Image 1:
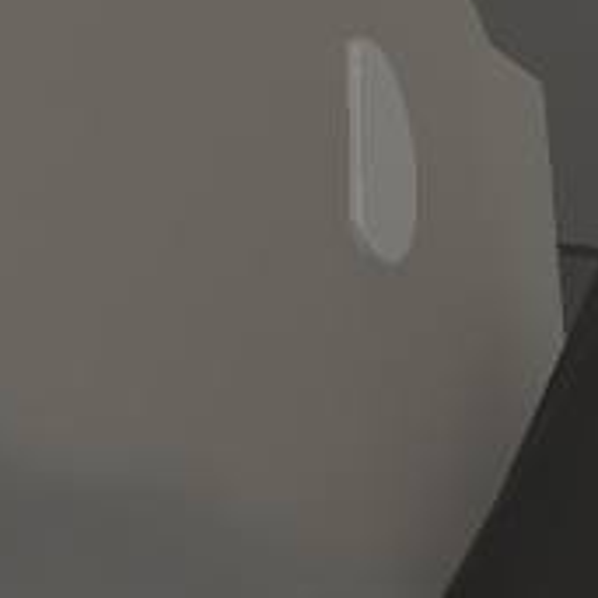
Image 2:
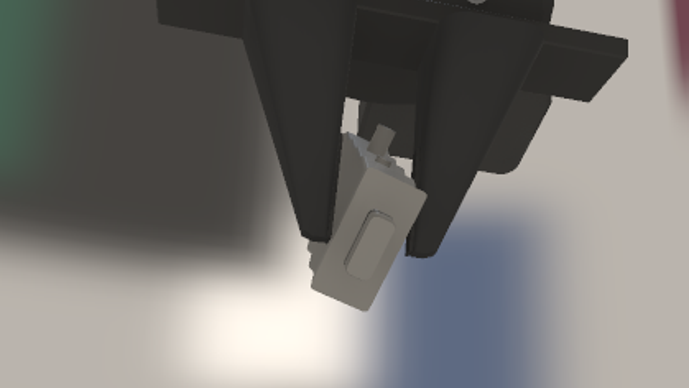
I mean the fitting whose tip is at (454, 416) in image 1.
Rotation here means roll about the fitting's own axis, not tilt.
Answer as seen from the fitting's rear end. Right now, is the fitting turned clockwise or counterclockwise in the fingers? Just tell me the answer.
Counterclockwise
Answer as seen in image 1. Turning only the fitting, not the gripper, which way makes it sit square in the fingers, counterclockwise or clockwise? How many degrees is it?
Clockwise, 15°
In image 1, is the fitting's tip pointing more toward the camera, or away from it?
Away
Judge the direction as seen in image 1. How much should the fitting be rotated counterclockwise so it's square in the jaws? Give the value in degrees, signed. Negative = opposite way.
-15
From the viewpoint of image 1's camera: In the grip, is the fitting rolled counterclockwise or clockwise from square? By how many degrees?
Counterclockwise, 15°
